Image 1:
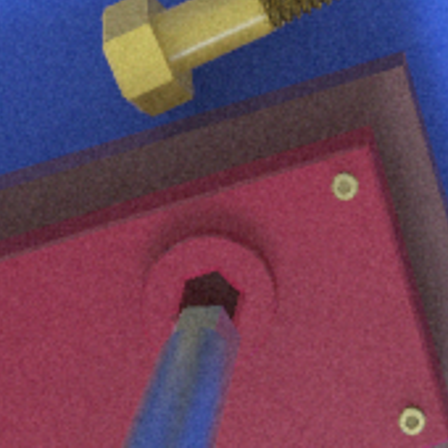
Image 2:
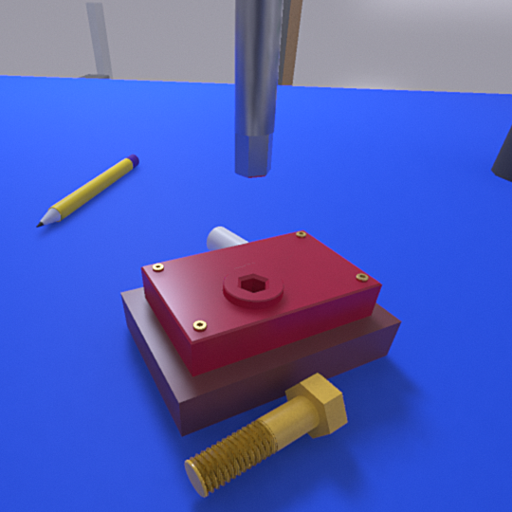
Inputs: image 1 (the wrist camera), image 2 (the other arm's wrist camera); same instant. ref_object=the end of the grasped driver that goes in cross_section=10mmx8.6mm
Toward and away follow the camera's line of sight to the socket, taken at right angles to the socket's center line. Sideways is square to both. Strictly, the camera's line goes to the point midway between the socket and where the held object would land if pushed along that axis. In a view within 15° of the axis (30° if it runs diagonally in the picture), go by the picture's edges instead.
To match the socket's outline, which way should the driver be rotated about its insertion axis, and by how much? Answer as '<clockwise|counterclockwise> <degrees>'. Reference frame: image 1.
counterclockwise 15
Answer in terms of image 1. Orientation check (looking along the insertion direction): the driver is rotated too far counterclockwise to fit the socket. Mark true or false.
False
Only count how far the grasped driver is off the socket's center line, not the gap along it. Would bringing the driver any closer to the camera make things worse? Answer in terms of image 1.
Yes
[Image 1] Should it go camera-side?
No.
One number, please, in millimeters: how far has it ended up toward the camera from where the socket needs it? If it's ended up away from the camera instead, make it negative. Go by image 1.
+9.7 mm
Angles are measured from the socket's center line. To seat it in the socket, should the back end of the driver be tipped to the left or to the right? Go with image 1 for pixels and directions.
left
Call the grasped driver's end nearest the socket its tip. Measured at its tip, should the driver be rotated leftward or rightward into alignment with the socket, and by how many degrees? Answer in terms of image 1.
Rightward, 2°
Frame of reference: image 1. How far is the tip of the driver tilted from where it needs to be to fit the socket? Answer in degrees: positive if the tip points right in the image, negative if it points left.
-2°
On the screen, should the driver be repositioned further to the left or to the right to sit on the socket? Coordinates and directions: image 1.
It should be repositioned further to the left.
